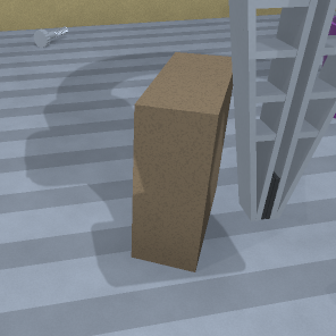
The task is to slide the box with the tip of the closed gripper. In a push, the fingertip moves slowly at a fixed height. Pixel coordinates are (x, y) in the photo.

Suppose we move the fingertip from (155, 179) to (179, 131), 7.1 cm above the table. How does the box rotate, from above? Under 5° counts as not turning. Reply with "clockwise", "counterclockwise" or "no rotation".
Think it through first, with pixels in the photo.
In the photo, it goes mostly up.
The center of mass is at (184, 156). Projected to the push's height, it's at (189, 110).
The push's line passes through the center of mass.
Pushing up, through the center of mass, slides it with almost no turn.
Answer: no rotation
